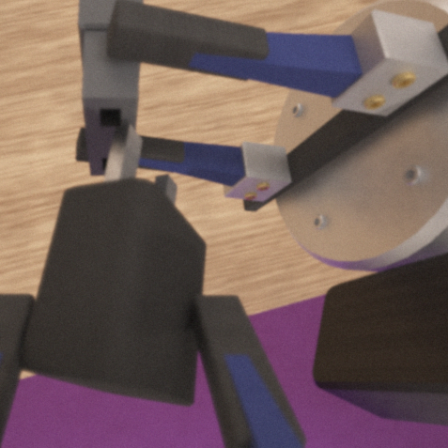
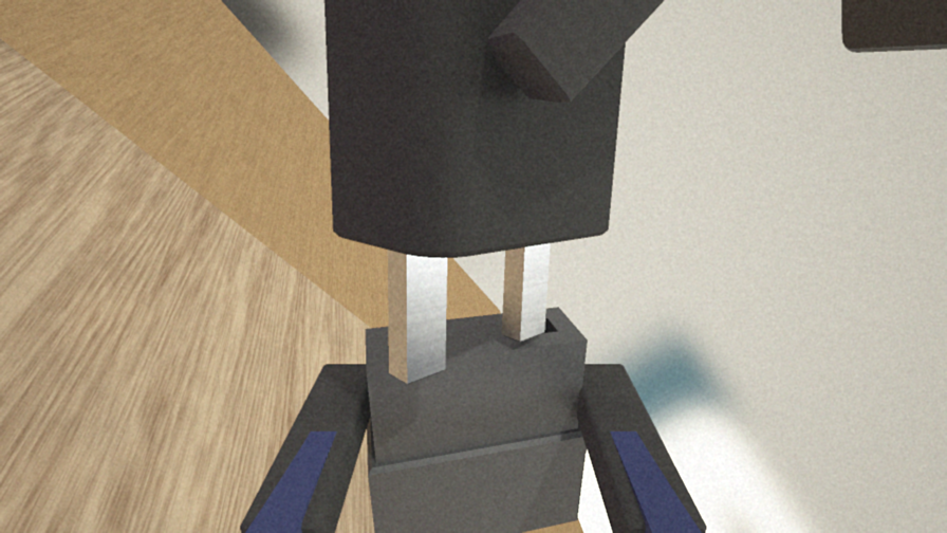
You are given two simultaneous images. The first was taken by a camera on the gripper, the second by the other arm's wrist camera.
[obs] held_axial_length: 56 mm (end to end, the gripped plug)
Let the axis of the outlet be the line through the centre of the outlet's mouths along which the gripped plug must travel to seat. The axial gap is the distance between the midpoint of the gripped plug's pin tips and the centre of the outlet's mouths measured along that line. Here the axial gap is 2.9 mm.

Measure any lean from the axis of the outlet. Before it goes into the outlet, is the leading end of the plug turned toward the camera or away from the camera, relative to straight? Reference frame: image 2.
toward
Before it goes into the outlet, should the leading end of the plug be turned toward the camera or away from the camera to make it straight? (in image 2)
away
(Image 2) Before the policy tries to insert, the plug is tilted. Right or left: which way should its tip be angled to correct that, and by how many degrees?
Right, 2 degrees
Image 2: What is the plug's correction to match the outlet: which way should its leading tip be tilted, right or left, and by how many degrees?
Right, 2 degrees
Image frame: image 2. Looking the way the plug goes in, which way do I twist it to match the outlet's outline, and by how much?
Clockwise, 31°
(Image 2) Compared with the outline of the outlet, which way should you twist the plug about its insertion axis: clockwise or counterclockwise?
Twist it clockwise.
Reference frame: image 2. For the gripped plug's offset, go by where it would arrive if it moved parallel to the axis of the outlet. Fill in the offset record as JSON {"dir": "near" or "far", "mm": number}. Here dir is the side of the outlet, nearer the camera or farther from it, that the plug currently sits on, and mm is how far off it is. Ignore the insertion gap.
{"dir": "near", "mm": 10}
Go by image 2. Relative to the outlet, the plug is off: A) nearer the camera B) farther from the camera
A
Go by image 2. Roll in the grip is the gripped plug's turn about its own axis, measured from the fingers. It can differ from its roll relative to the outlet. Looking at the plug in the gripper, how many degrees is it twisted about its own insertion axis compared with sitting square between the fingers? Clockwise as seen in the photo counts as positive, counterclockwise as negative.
-31°
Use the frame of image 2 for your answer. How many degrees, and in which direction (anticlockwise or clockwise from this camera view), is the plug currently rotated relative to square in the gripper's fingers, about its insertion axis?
31°, anticlockwise
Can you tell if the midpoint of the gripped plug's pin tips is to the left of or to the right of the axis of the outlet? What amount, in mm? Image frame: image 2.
0 mm
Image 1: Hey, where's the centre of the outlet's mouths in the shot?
(110, 143)
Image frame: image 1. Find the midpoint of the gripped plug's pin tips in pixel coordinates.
(149, 157)
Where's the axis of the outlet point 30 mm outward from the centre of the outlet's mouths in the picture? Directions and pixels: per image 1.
(109, 256)
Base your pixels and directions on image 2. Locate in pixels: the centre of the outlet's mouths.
(473, 334)
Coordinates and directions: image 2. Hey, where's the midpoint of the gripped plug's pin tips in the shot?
(476, 353)
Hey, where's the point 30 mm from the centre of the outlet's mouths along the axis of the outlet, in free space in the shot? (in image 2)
(474, 158)
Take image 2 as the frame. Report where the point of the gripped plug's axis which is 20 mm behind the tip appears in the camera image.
(480, 219)
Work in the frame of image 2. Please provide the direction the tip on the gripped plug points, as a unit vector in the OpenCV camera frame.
[-0.03, 0.98, 0.21]
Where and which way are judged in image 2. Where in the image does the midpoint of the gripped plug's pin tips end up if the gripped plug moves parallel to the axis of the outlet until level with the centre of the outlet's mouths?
(476, 369)
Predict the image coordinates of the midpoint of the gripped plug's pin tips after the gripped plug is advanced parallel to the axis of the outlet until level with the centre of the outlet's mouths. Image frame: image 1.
(149, 147)
